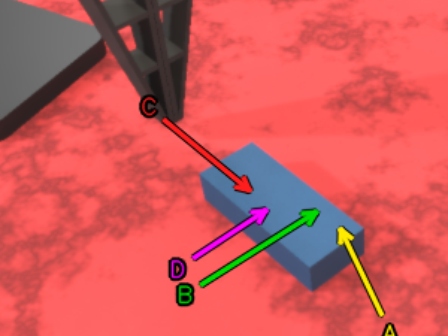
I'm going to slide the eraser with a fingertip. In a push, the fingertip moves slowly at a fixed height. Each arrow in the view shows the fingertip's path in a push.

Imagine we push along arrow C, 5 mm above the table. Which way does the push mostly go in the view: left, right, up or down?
right

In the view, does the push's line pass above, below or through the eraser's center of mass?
Through it

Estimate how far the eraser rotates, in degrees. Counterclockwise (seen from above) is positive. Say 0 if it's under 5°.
0
